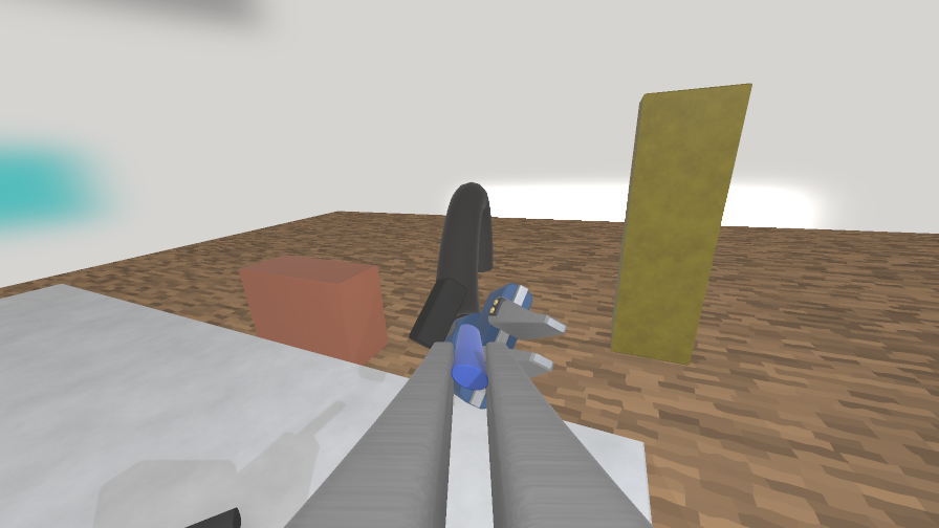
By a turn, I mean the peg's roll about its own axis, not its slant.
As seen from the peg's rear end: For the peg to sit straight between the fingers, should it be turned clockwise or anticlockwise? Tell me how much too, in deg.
anticlockwise, 20°

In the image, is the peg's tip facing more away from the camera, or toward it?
away
